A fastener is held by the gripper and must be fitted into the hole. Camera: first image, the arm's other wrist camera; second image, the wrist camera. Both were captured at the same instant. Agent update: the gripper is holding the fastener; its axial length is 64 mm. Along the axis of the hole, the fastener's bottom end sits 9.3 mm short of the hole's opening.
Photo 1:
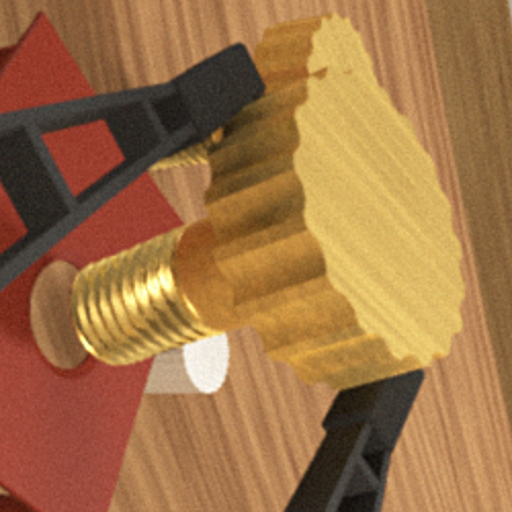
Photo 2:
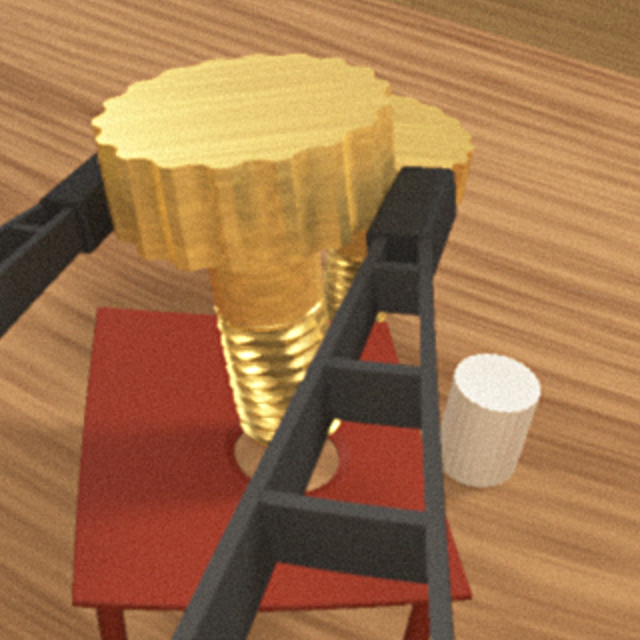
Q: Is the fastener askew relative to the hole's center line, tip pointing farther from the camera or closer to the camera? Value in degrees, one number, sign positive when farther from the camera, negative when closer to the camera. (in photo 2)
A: -3
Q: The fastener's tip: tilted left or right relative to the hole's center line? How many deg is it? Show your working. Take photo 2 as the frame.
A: Tip at (292, 418)
50 mm back along its center line: (252, 184)
If it were straight, that would be at (322, 196)
The difference has a component of 72.4 px left
At about 6.15 px/mm, that's 72.4 / 6.15 = 11.8 mm
Its rear end leans asin(11.8 / 50) = 14° that way, so its tip points right
So: right, 14°
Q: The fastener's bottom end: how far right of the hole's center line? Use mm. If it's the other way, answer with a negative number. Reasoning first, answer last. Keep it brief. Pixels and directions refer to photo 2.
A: Tip at (292, 418), hole at (287, 449)
Gap along the axis ≈ 9.3 mm
Pushed straight in, it lands at (288, 451)
Its miss has a component of 1.4 px right
Scale that way ≈ 5.09 px/mm
Offset = 1.4 / 5.09 = 0.3 mm
So: 0.3
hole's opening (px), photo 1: (69, 314)
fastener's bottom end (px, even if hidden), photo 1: (105, 315)
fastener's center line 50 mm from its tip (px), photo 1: (313, 239)
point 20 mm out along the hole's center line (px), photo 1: (150, 311)
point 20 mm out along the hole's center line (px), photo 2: (296, 376)
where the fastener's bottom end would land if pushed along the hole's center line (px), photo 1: (69, 316)
